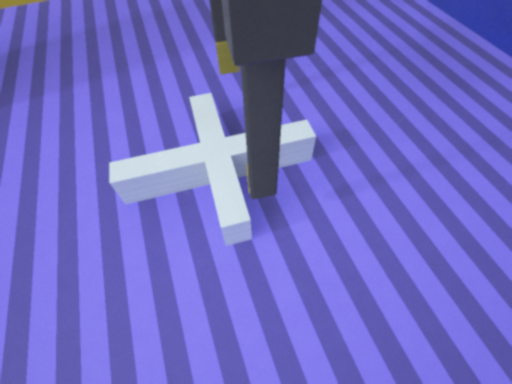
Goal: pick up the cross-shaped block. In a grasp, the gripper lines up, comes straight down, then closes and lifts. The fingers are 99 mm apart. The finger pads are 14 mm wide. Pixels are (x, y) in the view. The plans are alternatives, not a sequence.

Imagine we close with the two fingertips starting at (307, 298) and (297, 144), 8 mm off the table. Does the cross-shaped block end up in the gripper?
No.

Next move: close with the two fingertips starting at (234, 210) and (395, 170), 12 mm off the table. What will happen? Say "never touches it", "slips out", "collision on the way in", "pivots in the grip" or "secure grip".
collision on the way in

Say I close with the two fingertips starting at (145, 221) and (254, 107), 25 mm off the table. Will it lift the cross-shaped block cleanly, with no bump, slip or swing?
No.

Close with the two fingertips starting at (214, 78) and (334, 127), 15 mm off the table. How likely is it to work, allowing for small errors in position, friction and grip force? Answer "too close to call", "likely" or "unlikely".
unlikely

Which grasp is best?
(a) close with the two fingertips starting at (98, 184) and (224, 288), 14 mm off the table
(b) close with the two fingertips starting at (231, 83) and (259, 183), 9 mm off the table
(b)
